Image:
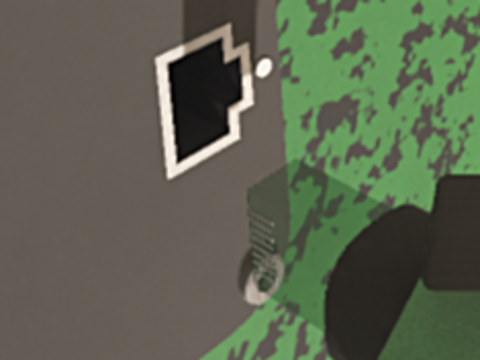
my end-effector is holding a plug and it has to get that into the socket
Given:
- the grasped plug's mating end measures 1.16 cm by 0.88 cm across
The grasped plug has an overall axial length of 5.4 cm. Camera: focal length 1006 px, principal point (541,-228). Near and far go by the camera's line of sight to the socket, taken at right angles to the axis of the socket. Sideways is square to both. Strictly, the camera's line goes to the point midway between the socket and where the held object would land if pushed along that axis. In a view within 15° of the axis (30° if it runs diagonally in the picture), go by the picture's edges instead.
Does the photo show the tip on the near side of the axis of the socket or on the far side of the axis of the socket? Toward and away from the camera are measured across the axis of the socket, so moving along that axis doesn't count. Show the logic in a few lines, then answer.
Tip at (274,220), socket at (199,99)
Gap along the axis ≈ 11.5 mm
Pushed straight in, it lands at (206,182)
Its miss has a component of 48.5 px to the far side
Scale that way ≈ 6.38 px/mm
Offset = 48.5 / 6.38 = 7.6 mm
Answer: Far side
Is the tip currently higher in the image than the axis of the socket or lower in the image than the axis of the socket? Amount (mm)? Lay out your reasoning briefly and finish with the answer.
Tip at (274,220), socket at (199,99)
Gap along the axis ≈ 11.5 mm
Pushed straight in, it lands at (206,182)
Its miss has a component of 69.5 px toward the bottom of the picture
Scale that way ≈ 9.94 px/mm
Offset = 69.5 / 9.94 = 7.0 mm
Answer: Lower, 7.0 mm
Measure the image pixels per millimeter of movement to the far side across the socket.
6.6
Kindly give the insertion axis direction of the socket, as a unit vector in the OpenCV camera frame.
[-0.82, -0.13, 0.56]
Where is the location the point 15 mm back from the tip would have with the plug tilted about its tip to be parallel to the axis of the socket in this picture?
(375,279)
